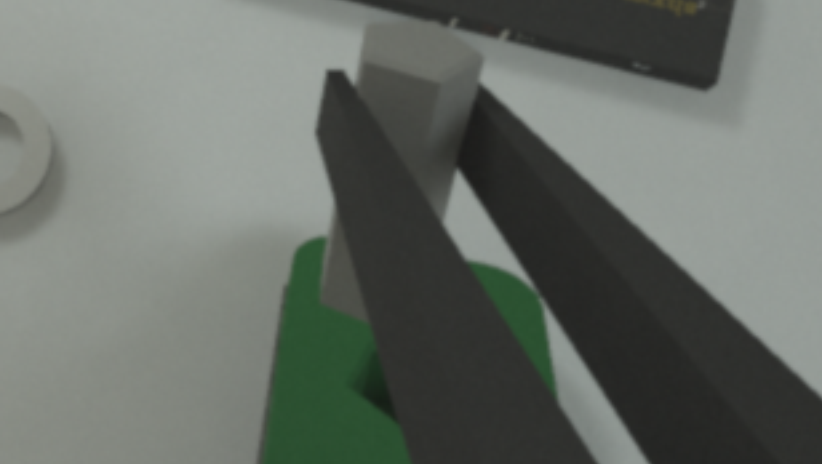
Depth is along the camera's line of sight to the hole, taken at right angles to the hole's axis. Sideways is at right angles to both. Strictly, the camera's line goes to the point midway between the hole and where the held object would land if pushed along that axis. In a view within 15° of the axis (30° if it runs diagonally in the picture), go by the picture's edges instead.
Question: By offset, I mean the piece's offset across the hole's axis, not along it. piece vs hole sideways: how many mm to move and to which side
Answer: 9.5 mm, right
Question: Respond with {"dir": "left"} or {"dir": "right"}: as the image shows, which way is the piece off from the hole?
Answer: {"dir": "left"}
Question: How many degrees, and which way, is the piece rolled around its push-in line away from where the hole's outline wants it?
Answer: 19° counterclockwise.
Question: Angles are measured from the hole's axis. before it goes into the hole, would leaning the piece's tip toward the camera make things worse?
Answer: no
